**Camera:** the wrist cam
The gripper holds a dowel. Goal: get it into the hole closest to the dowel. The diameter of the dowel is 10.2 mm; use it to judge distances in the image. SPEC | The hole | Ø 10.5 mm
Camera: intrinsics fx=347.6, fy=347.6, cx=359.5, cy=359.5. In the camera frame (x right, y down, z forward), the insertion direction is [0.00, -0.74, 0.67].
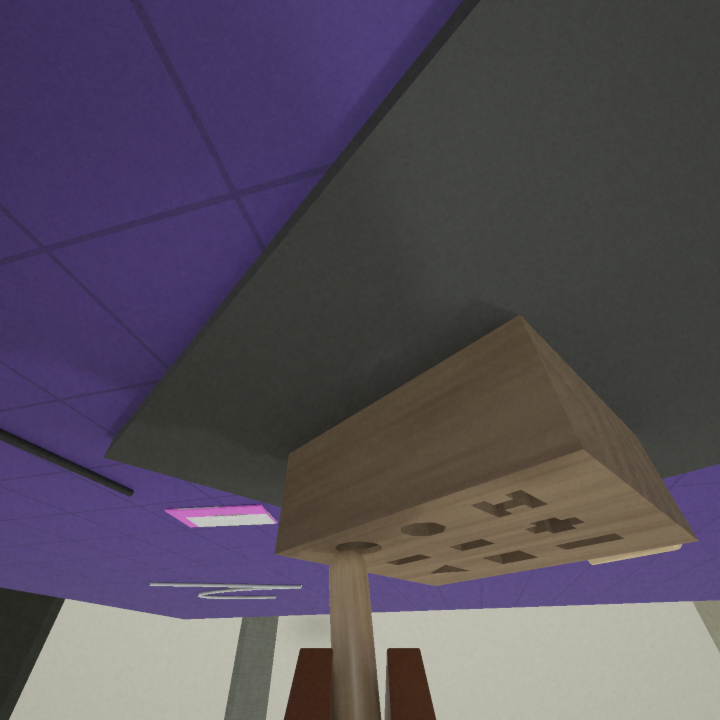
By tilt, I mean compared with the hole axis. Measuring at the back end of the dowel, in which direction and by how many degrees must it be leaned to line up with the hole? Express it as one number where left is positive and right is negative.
+5.2°
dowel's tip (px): (346, 550)
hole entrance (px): (358, 548)
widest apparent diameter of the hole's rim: 38 px
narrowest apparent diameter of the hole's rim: 10 px
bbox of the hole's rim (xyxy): [339, 542, 378, 553]
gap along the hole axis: 0.2 mm
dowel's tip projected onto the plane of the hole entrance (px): (346, 549)
